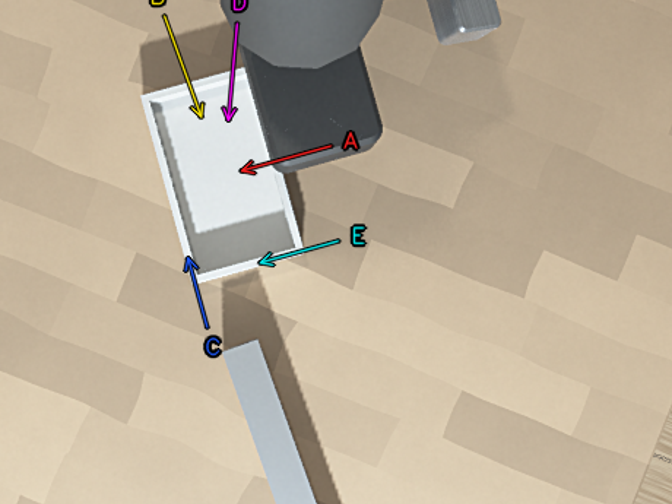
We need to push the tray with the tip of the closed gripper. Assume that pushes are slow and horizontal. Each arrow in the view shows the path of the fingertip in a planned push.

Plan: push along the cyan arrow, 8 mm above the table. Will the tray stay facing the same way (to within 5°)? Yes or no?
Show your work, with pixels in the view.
The push goes from (338, 240) to (260, 262).
In the view, it goes mostly left.
The center of mass is at (222, 176).
The push's line passes below the center of mass.
Pushing left, below the center of mass, turns it clockwise.
Answer: No
